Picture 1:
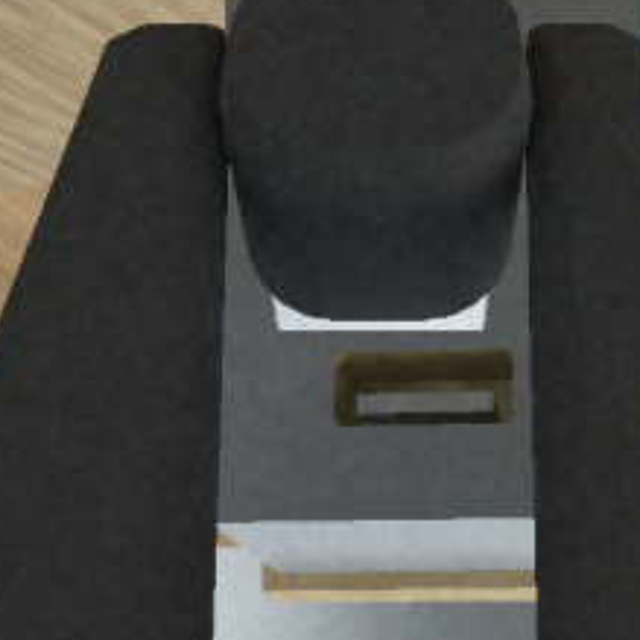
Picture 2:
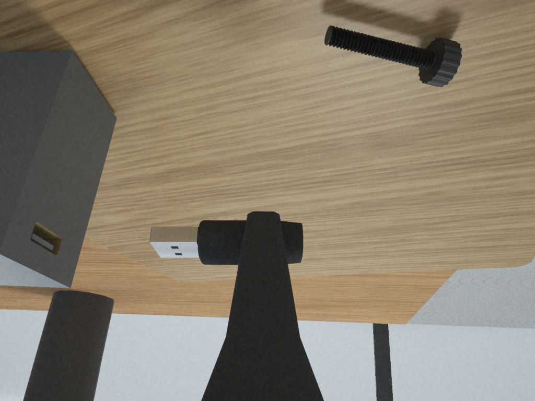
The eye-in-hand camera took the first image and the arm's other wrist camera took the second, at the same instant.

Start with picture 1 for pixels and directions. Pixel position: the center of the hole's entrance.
(423, 387)

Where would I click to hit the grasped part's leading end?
(381, 293)

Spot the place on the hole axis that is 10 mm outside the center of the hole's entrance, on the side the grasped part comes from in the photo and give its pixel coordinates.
(410, 360)

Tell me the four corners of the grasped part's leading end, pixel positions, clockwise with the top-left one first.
(279, 256), (483, 256), (485, 331), (277, 331)

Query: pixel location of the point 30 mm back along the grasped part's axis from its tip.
(376, 113)

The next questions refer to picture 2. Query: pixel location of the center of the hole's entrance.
(47, 239)

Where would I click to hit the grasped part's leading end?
(155, 242)

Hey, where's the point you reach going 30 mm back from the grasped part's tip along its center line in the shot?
(270, 243)

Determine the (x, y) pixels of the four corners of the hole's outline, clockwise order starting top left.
(36, 221), (62, 238), (57, 255), (29, 240)

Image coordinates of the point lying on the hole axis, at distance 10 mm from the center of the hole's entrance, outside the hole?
(82, 240)

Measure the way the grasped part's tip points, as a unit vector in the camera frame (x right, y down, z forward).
[-1.00, -0.01, -0.01]

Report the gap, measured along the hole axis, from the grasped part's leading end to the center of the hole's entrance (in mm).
30.2 mm

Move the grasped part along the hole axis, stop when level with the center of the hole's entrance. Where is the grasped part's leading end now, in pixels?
(47, 239)

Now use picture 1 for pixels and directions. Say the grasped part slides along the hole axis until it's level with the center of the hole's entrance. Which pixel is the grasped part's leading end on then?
(424, 387)

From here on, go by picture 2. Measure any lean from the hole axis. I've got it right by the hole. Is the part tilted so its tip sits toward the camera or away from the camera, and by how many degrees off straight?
Tip toward the camera, 6°

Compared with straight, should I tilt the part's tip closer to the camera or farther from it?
Farther from the camera.

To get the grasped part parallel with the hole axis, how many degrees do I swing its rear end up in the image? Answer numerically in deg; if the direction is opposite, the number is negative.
-2

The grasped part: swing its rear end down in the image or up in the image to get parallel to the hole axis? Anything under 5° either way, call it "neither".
neither
